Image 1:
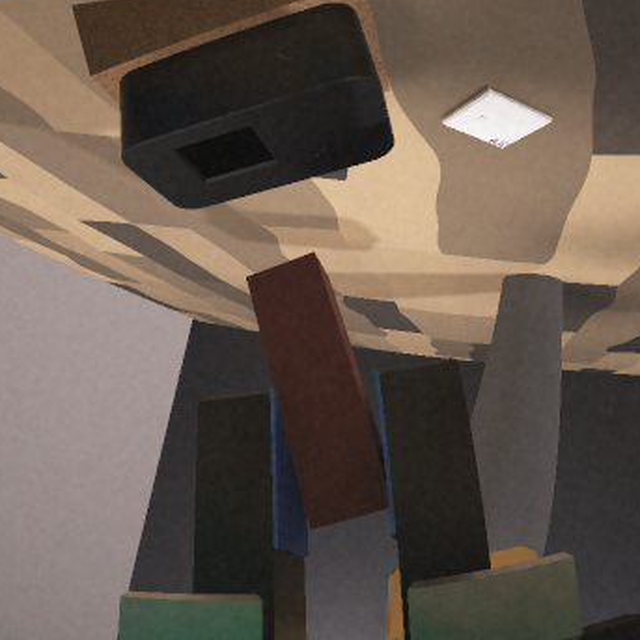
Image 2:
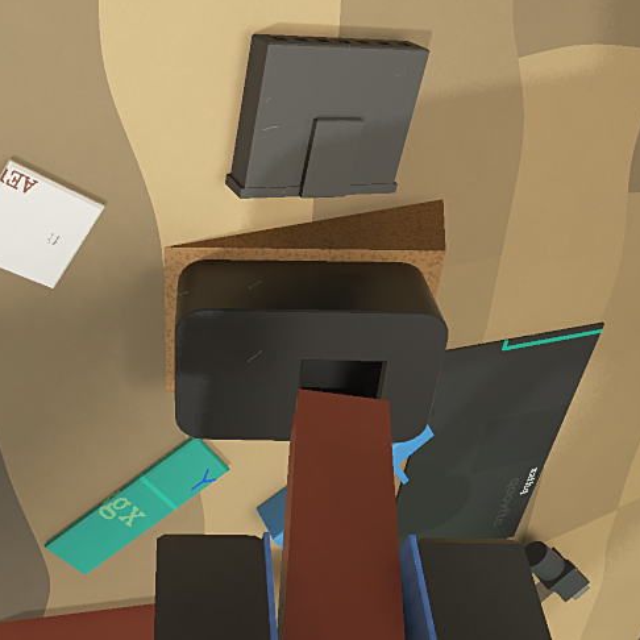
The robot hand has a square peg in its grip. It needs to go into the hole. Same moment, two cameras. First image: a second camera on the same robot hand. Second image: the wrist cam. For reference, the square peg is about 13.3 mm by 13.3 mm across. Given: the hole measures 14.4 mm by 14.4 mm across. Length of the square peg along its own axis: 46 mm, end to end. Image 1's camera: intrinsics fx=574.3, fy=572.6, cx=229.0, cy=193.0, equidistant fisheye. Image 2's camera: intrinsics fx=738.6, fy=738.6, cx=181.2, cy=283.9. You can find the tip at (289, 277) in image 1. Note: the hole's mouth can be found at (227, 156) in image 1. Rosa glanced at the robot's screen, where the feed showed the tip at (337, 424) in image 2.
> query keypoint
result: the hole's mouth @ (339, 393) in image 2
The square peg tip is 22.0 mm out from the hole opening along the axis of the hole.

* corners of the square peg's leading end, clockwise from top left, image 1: (245, 276), (314, 251), (329, 277), (267, 300)
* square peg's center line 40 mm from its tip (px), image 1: (348, 483)
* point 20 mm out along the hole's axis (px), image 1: (241, 255)
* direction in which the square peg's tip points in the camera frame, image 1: [-0.21, -0.80, 0.57]
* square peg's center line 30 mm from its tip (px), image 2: (335, 610)
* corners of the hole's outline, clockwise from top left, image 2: (304, 362), (383, 363), (372, 422), (297, 421)
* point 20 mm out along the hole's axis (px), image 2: (357, 472)
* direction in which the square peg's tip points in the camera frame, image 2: [0.17, -0.62, 0.77]
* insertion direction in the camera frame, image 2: [0.03, -0.53, 0.85]
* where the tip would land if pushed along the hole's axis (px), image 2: (319, 339)
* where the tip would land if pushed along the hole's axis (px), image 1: (271, 175)
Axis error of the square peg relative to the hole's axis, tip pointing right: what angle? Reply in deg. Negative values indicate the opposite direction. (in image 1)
-6
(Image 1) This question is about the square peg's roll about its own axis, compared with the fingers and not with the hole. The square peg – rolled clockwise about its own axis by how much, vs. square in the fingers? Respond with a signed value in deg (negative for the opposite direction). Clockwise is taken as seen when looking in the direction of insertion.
-1
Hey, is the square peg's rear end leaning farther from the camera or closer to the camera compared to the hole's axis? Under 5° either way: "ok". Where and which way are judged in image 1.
closer
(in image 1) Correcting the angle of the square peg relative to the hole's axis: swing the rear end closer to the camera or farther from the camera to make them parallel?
farther
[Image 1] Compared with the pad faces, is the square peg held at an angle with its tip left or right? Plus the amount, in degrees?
left, 9°
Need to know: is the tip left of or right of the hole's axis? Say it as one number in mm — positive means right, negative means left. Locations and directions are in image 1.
8
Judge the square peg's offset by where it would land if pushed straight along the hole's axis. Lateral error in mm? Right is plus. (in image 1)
8 mm
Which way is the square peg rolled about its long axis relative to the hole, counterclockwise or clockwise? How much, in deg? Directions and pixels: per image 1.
clockwise, 1°
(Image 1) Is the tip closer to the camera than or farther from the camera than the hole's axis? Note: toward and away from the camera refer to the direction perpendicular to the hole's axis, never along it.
farther
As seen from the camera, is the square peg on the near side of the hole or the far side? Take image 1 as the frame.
far
